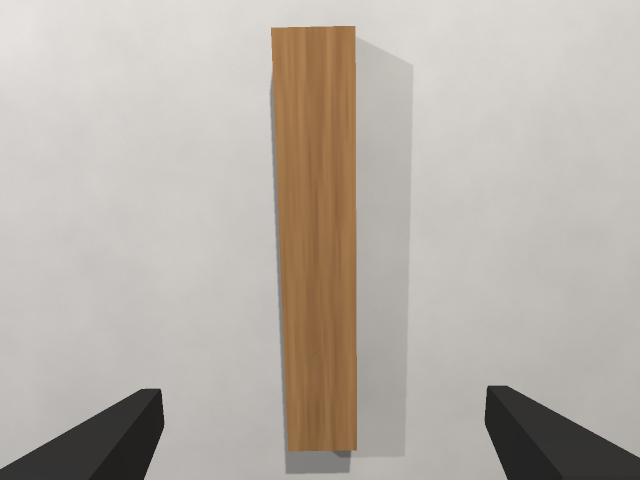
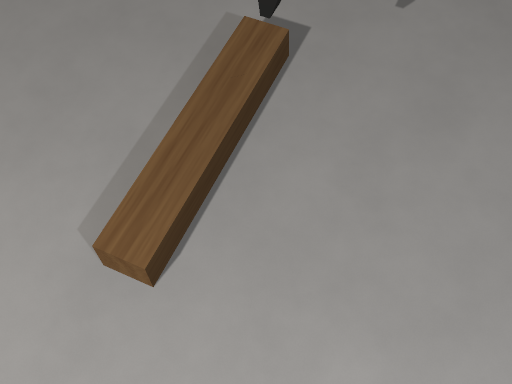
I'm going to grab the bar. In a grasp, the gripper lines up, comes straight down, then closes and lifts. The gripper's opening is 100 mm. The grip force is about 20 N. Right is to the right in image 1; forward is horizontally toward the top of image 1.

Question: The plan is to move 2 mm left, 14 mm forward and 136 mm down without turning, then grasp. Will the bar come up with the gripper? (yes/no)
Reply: yes
